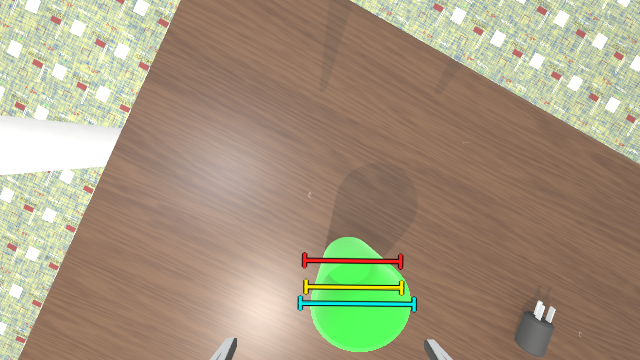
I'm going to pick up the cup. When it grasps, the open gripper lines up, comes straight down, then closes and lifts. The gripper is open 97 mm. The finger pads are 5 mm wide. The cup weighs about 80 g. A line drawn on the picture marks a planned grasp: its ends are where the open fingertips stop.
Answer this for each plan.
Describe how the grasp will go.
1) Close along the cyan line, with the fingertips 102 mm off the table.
The fingers miss it, and close on air.
